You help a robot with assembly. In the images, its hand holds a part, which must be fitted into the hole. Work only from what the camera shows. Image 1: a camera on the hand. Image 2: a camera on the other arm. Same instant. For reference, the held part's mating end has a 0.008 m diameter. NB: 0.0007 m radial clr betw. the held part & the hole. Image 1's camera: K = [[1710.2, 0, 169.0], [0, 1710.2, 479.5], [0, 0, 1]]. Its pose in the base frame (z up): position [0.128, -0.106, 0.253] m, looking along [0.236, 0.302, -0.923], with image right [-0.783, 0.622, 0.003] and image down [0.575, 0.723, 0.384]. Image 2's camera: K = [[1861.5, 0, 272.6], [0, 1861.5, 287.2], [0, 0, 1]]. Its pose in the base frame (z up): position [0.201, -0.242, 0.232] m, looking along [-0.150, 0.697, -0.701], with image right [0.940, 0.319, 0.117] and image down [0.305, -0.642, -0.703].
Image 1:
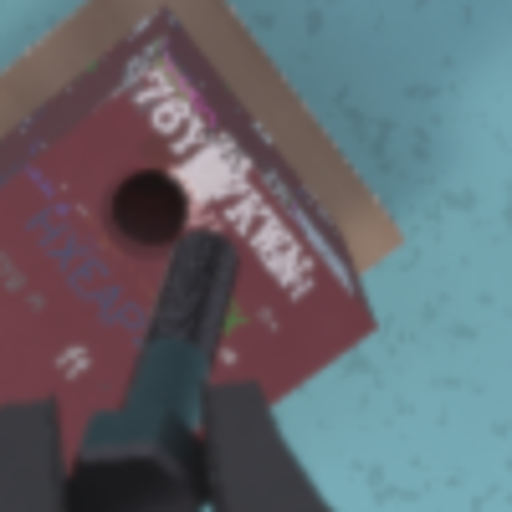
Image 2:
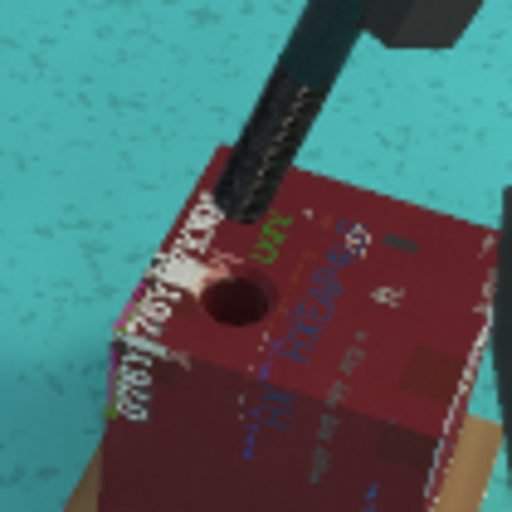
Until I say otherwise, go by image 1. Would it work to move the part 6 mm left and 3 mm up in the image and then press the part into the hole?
Not yet. Tilt the part's back end 9° right and 11° up in the image, pivoting on its tip. Then make that move, and push it straight in.

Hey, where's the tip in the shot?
[205, 258]

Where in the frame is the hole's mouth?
[151, 210]

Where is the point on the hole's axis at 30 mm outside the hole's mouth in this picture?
[149, 281]

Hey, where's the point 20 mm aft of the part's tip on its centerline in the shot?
[179, 345]

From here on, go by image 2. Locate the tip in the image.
[237, 203]

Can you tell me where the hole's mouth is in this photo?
[235, 294]

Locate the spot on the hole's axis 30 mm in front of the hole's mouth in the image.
[260, 123]

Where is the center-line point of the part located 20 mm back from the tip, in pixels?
[293, 96]

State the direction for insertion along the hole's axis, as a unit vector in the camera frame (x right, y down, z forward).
[-0.12, 0.70, 0.70]

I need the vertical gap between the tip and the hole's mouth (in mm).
10

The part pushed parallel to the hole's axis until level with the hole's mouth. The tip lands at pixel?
[230, 258]

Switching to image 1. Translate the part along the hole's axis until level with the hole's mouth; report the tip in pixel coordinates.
[204, 236]

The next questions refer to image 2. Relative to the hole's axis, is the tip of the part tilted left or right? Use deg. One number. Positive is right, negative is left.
-15

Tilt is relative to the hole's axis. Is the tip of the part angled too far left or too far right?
Too far left
